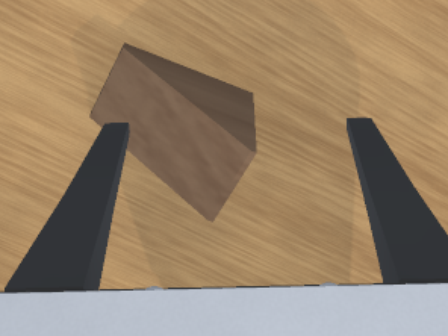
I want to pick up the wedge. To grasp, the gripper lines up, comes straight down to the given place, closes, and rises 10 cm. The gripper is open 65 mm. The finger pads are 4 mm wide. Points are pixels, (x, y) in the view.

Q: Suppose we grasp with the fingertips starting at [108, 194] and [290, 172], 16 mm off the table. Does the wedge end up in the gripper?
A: No.
